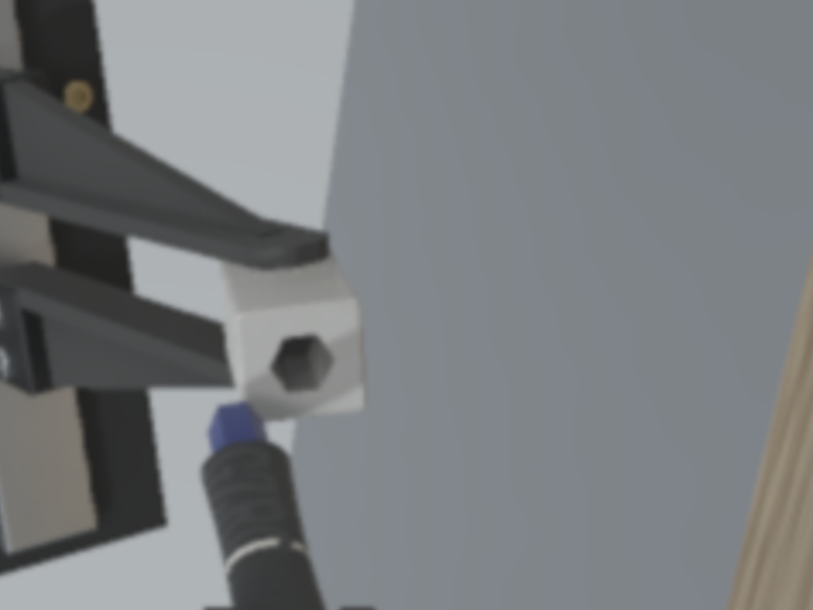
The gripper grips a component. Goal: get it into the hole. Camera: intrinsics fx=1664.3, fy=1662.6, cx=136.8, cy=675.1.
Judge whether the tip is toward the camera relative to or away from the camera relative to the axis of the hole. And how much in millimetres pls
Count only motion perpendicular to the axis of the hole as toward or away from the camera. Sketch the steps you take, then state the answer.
Tip at (235, 425), hole at (302, 363)
Gap along the axis ≈ 2.5 mm
Pushed straight in, it lands at (233, 418)
Its miss has a component of 30.6 px away from the camera
Scale that way ≈ 9.16 px/mm
Offset = 30.6 / 9.16 = 3.3 mm
Answer: Away, 3.3 mm

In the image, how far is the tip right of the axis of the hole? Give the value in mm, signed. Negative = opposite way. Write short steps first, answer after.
Tip at (235, 425), hole at (302, 363)
Gap along the axis ≈ 2.5 mm
Pushed straight in, it lands at (233, 418)
Its miss has a component of 81.6 px left
Scale that way ≈ 9.64 px/mm
Offset = 81.6 / 9.64 = 8.5 mm
Answer: -8.5

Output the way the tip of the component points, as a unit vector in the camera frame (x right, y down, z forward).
[-0.02, -0.45, 0.89]
